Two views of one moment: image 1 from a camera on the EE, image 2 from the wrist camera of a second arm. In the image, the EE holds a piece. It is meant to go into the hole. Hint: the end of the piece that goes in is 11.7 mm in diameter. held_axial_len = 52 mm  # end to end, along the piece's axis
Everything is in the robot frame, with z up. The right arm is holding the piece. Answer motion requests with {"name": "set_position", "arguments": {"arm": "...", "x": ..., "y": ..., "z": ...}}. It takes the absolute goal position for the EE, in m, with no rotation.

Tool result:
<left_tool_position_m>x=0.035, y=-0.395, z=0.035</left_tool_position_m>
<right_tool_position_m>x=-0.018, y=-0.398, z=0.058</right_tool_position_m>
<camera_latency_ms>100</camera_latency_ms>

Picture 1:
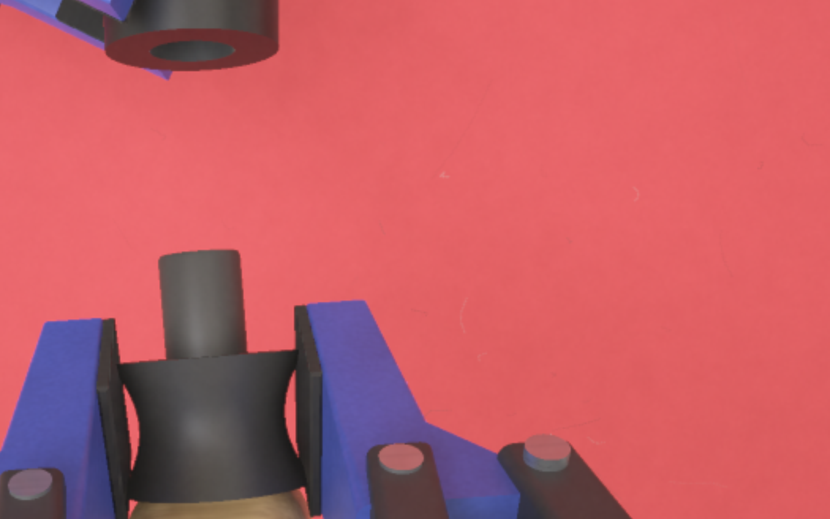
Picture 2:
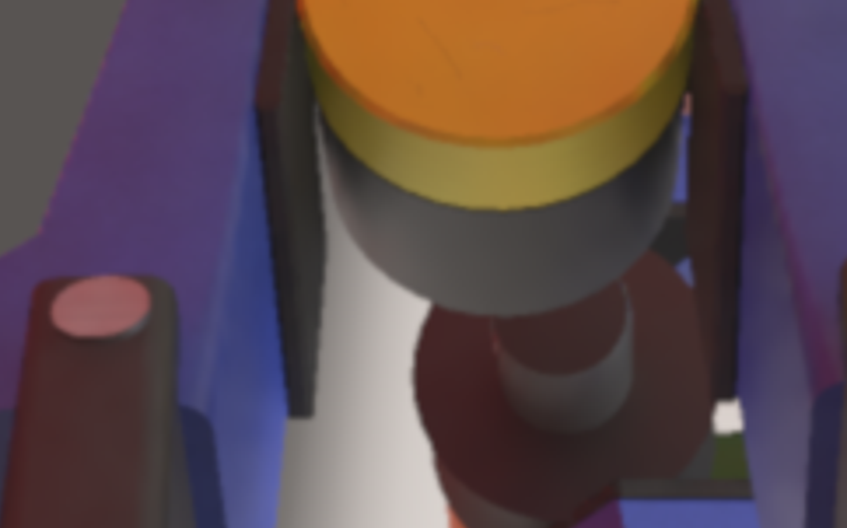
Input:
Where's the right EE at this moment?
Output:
x=-0.018, y=-0.398, z=0.058
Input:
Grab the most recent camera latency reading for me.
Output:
100 ms
